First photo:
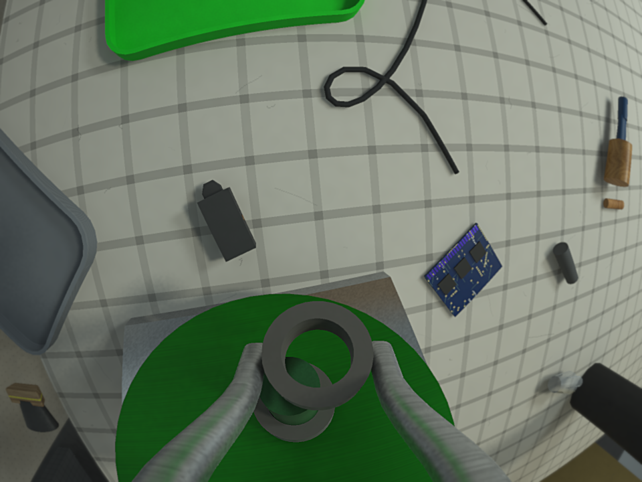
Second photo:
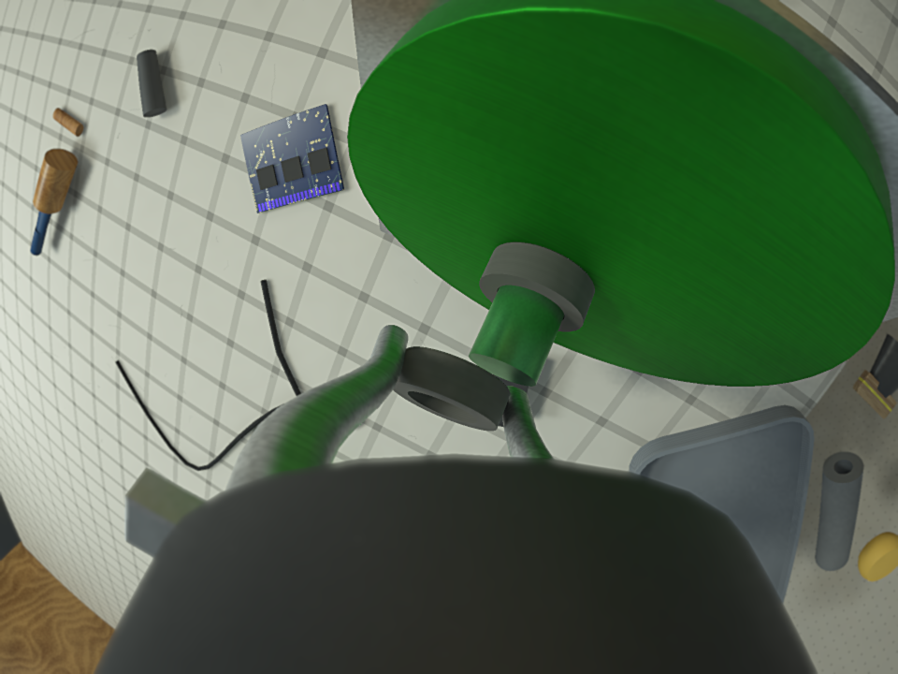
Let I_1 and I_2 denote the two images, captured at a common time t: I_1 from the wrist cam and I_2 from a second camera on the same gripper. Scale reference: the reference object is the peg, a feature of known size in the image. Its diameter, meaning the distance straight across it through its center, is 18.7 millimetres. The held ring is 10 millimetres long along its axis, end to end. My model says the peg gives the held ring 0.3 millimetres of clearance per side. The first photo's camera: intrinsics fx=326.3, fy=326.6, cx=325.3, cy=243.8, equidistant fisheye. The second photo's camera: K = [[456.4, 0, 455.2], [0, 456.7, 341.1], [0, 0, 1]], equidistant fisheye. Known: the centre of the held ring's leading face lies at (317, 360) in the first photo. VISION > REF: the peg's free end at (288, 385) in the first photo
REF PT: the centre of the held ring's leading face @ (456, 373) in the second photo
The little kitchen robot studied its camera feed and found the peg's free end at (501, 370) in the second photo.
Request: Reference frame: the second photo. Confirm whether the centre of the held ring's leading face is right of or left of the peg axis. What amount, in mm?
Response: Left, 10 mm
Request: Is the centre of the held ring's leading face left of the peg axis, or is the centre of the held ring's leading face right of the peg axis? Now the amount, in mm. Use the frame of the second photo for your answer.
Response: Left, 10 mm
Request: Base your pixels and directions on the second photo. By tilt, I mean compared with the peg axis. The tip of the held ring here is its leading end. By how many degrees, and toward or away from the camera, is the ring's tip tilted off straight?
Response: 5.3 degrees, away from the camera.
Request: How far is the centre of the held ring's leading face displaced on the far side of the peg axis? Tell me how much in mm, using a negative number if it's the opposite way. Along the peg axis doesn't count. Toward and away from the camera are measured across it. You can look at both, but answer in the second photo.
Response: +4
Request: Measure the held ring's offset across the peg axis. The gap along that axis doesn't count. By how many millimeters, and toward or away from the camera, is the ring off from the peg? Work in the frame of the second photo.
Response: 4 mm away from the camera.
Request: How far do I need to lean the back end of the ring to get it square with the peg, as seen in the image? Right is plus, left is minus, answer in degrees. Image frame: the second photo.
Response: -2.2°
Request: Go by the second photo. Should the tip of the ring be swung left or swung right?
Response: It should be swung right.
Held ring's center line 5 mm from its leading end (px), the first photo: (317, 356)
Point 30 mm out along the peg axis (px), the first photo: (276, 350)
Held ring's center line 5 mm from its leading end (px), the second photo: (449, 391)
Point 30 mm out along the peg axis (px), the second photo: (452, 479)
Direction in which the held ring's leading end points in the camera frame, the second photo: [0.38, -0.87, 0.31]
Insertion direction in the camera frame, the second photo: [0.42, -0.88, 0.22]
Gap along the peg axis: 5 mm
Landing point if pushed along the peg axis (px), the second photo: (464, 356)
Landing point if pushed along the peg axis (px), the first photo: (317, 365)
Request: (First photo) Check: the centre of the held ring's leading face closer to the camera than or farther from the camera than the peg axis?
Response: Farther
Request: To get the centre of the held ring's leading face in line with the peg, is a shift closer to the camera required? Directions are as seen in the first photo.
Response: Yes
